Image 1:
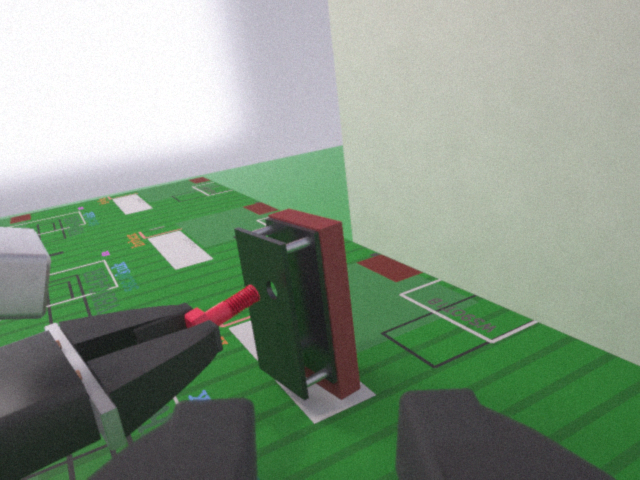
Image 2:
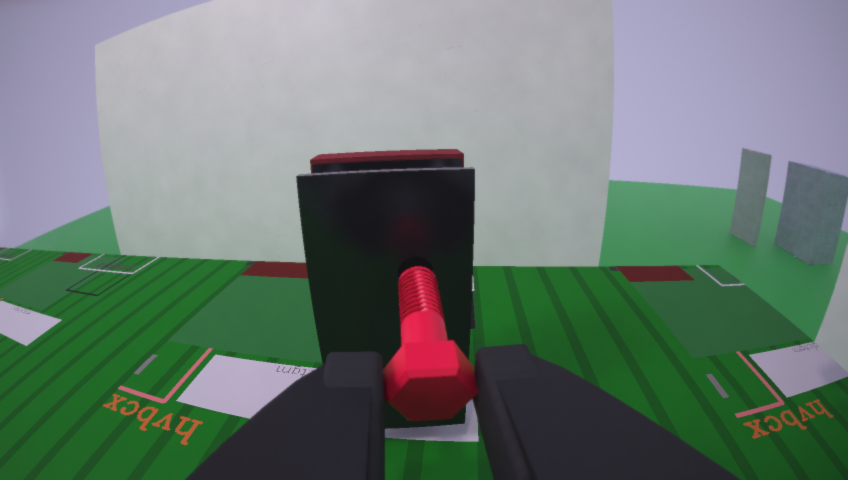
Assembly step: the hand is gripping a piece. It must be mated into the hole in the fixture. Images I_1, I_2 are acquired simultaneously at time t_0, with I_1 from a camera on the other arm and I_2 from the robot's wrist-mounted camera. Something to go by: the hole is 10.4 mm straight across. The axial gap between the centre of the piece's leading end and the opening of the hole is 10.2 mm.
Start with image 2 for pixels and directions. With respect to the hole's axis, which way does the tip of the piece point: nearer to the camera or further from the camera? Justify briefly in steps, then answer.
Tip at [417, 281]
30 mm back along its center line: [428, 370]
If it were straight, that would be at [426, 350]
The difference has a component of 22.3 px further from the camera
At about 4.09 px/mm, that's 22.3 / 4.09 = 5.5 mm
Its back end leans asin(5.5 / 30) = 11° that way, so its tip points nearer to the camera
So: nearer
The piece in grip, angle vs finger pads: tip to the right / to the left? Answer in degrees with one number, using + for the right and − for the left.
-1
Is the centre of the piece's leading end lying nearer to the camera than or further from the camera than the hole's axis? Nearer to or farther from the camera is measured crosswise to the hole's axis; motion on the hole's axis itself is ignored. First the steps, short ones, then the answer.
Image 2: tip at [417, 281], hole at [415, 273]
Image 1: tip at [254, 292], hole at [271, 290]
Let g be the gap along the axis, d the offset away from image 2's camera, and s the offset to the right in image 2
s ≈ 0.2 mm
In image 2 it looks 1.9 mm out along the axis: 0.42 g + 0.91 d = 1.9
In image 1 it looks 8.6 mm out along the axis: 0.89 g + 0.16 d - 0.42 s = 8.6
Solving: g = 10.2 mm, d = -2.6 mm
So: nearer
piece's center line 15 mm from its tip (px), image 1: [230, 307]
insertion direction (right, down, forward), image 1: [0.78, -0.29, 0.55]
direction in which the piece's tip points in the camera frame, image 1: [0.74, -0.46, 0.49]
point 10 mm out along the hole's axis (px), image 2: [417, 289]
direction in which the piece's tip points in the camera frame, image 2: [-0.08, -0.50, 0.86]
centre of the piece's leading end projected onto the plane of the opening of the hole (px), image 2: [415, 265]
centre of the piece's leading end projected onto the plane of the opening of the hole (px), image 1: [270, 286]
